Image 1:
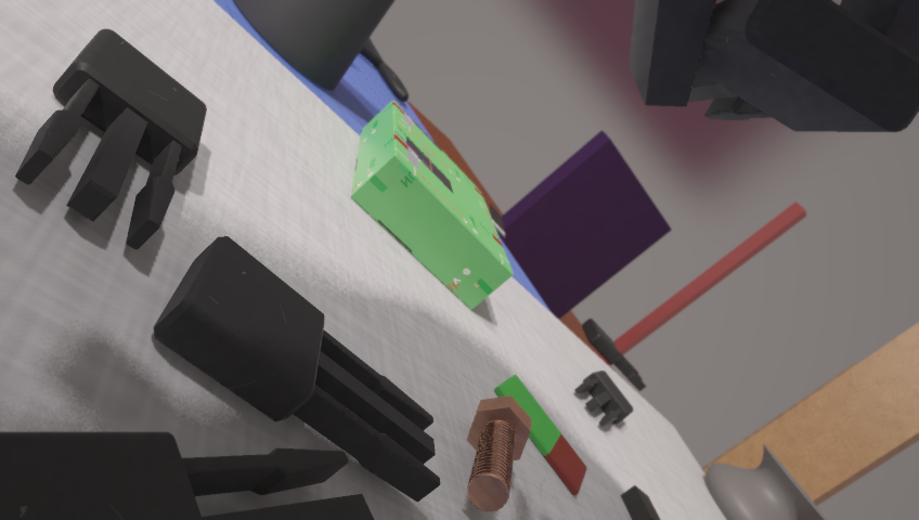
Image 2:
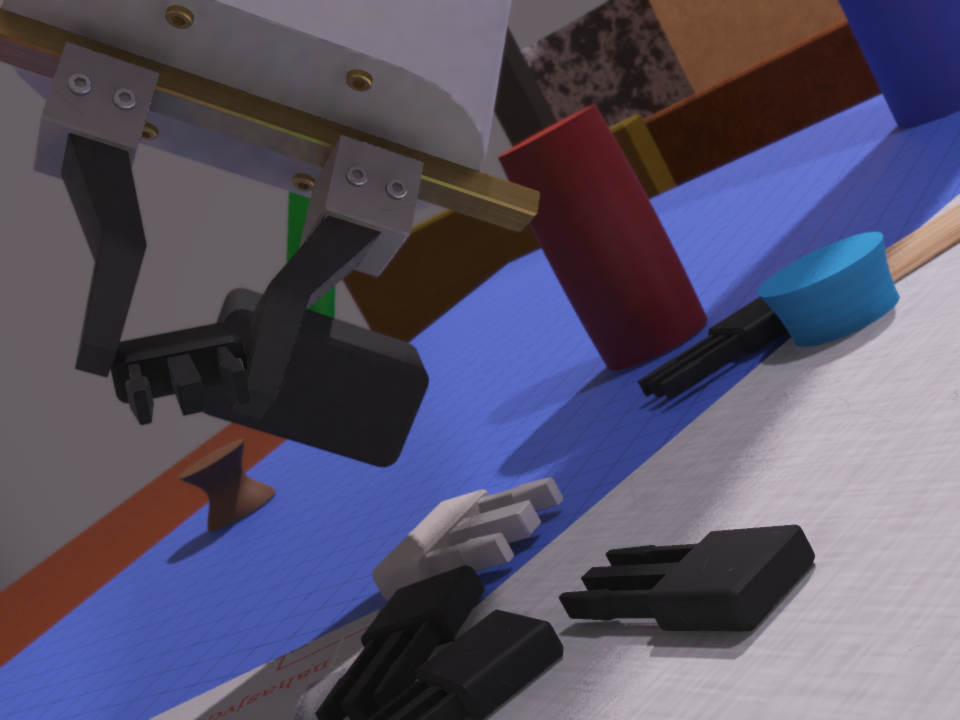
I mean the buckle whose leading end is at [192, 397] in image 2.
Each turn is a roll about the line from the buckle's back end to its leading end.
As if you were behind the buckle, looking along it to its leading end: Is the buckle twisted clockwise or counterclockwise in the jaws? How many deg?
Clockwise, 27°

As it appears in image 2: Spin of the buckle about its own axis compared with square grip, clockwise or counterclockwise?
Counterclockwise
